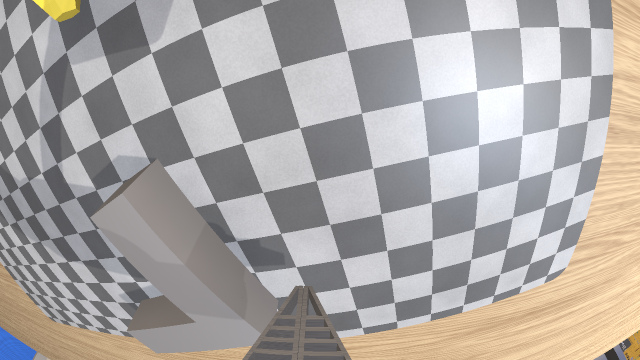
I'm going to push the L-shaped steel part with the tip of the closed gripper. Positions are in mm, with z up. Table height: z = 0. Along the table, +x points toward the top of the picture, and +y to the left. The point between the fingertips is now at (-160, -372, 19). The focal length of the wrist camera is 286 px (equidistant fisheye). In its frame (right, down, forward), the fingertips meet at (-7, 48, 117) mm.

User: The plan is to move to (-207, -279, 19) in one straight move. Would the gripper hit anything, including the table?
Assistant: Yes.

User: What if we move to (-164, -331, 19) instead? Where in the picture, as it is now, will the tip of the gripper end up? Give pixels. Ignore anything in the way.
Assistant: (217, 290)

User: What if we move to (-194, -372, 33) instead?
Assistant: (305, 353)
